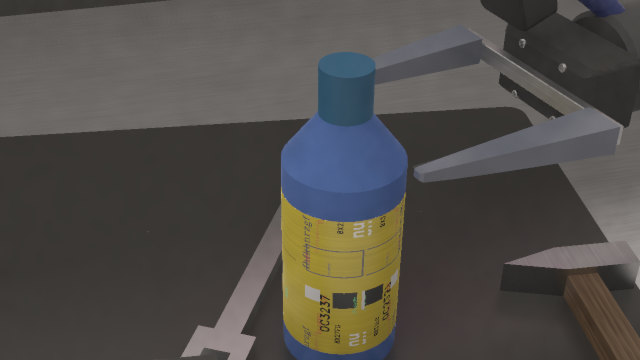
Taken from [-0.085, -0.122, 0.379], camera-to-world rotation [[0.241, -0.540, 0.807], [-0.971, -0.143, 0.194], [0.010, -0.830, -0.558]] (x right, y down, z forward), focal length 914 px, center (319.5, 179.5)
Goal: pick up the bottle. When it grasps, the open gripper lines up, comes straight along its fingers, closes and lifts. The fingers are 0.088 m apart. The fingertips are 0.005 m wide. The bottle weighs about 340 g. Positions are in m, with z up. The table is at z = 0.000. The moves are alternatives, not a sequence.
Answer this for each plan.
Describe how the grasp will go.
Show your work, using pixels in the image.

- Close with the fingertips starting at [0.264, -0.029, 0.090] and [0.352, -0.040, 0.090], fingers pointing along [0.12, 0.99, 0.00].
Open fingertips: [302, 255] and [358, 166]
Their height above the table: 0.090 m
Way in: clear.
The fingers overlap it by 0.039 m from their tips.
Width at the pads: 0.065 m
Once gripped, the pads press on it head-on.
Weight: about 340 g
Center of mass: [341, 236]
The pads can hold that.
Answer: It's held firmly, and lifts cleanly.

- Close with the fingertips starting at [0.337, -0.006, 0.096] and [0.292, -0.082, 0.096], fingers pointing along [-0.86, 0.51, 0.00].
Open fingertips: [295, 163] and [415, 229]
Their height above the table: 0.096 m
Way in: clear.
The fingers overlap it by 0.025 m from their tips.
Width at the pads: 0.063 m
Once gripped, the pads press on it about 15° from head-on.
Weight: about 340 g
Center of mass: [341, 236]
The pads can hold that.
Answer: It's held firmly, and lifts cleanly.

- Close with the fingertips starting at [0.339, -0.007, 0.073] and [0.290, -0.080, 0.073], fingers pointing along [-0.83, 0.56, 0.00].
Open fingertips: [298, 194] and [407, 266]
Their height above the table: 0.073 m
Way in: clear.
The fingers overlap it by 0.025 m from their tips.
Width at the pads: 0.062 m
Once gripped, the pads press on it about 15° from head-on.
Weight: about 340 g
Center of mass: [341, 236]
The pads can hold that.
Answer: It's held firmly, and lifts cleanly.
